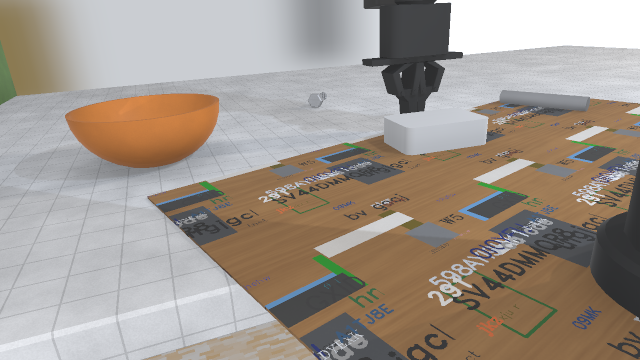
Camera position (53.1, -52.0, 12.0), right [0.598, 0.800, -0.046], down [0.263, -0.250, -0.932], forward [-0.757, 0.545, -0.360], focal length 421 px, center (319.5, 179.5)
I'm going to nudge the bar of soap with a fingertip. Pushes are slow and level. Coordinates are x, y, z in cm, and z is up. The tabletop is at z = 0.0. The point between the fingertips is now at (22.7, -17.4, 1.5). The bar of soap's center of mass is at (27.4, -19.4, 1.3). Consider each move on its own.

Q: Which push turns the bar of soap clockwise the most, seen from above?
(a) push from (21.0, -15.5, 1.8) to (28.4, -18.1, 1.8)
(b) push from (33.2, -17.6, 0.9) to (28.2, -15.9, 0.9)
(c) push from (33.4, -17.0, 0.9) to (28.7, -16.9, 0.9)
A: (a)

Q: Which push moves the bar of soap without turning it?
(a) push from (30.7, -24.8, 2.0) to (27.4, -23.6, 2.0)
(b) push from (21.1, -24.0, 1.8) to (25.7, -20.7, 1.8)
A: (b)

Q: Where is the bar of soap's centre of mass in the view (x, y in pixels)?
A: (434, 129)

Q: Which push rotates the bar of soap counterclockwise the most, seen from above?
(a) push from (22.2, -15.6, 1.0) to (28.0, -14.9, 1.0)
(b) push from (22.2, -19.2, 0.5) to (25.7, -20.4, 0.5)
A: (b)
